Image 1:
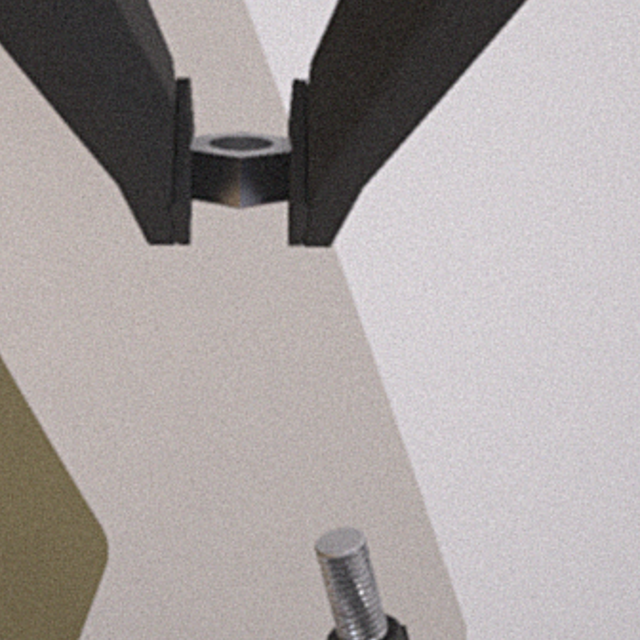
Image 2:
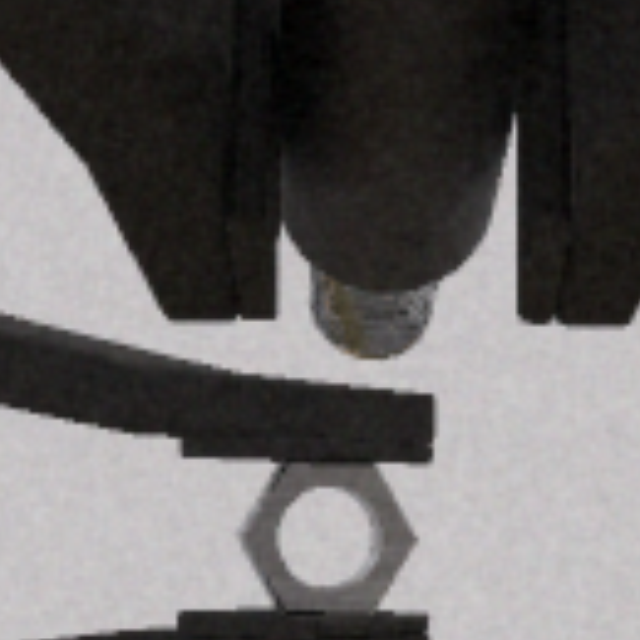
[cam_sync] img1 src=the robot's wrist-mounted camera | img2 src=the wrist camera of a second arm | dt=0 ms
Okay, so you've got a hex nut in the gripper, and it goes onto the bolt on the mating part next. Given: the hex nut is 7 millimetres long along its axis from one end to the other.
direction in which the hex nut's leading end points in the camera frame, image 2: [0.12, -0.15, -0.98]

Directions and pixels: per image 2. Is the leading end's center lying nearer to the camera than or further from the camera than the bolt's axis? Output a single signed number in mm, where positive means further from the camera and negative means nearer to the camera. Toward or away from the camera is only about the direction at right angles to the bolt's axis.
-1.2
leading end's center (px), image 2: [330, 538]
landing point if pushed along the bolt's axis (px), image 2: [354, 319]
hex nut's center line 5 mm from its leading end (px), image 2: [323, 537]
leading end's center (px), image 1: [240, 193]
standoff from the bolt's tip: 55.2 mm
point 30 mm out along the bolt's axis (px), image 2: [354, 439]
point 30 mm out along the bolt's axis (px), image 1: [293, 362]
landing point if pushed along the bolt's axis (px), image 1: [332, 545]

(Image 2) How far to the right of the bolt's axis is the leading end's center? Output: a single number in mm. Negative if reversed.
-0.9

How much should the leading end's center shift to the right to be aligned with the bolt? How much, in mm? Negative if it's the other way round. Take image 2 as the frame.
0.9
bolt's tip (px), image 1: [339, 540]

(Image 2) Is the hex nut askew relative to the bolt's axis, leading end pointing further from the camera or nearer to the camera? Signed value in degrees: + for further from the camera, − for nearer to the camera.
-15

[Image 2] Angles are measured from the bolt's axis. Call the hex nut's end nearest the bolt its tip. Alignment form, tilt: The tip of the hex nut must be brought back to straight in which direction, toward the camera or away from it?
The tip must be brought back 15° away from the camera.

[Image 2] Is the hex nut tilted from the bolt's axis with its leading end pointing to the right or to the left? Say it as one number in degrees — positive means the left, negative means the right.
-6

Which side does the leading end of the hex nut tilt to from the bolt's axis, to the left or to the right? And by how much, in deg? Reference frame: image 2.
6 degrees right
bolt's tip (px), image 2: [371, 303]
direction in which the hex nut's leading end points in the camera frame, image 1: [-0.01, 0.97, 0.24]
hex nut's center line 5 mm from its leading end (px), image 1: [240, 156]

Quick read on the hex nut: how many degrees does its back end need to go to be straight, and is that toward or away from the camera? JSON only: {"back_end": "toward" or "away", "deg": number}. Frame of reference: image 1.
{"back_end": "away", "deg": 6}

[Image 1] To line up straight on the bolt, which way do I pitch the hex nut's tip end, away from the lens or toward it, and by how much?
Toward the lens, 6°
